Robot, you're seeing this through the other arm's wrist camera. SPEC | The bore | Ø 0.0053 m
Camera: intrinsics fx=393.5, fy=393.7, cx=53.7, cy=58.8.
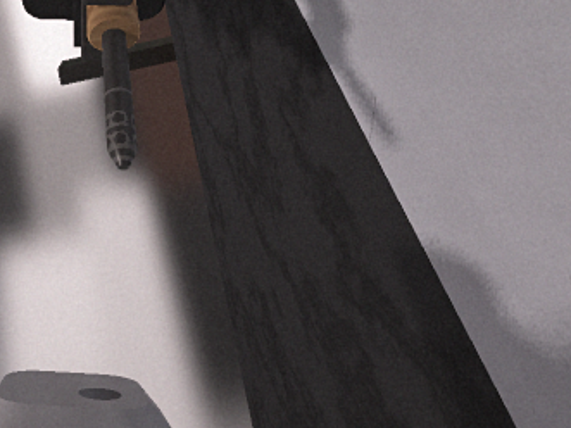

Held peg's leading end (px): [123, 167]
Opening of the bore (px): [99, 393]
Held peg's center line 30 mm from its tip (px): [113, 30]
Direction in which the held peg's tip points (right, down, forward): [-0.04, 0.76, -0.65]
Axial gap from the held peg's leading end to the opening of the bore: 27.6 mm
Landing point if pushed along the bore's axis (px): [133, 396]
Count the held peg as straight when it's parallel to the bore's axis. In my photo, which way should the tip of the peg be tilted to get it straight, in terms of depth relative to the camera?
Away from the camera
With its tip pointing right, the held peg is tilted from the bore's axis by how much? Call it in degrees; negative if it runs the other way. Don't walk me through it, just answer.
1
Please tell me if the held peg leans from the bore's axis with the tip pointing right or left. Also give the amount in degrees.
Right, 1°
